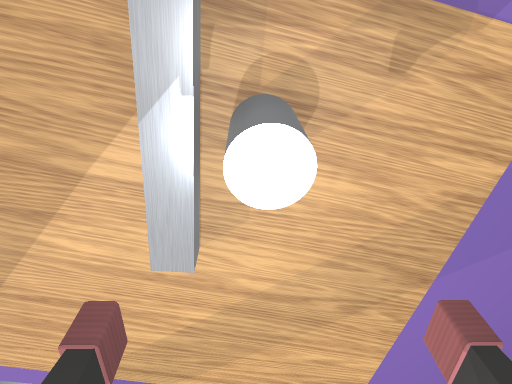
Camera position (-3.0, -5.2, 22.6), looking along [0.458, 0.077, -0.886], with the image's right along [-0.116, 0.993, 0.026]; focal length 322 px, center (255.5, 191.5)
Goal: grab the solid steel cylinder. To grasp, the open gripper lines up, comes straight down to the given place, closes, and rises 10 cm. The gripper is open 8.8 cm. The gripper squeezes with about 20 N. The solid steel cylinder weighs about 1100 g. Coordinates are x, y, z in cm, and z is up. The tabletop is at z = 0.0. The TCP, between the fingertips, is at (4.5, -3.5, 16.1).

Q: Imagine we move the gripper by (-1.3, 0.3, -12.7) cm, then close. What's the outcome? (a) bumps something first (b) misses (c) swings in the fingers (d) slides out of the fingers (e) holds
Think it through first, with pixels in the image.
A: Open fingertips: (197, 138) and (339, 140)
Their height above the table: 3.4 cm
Way in: clear.
The fingers overlap it by 3.8 cm from their tips.
Width at the pads: 4.8 cm
Once gripped, the pads press on it head-on.
Weight: about 1100 g
Center of mass: (266, 146), 0.4 cm horizontally from the middle of where it's gripped
The pads can hold that.
Answer: e

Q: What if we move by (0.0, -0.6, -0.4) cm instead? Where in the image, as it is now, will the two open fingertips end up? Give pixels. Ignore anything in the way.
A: (106, 308) and (401, 307)

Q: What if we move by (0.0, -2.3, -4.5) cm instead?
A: (102, 226) and (320, 227)

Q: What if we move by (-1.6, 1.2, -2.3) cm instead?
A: (180, 232) and (444, 233)

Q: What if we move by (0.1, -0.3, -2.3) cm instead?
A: (137, 270) and (388, 270)
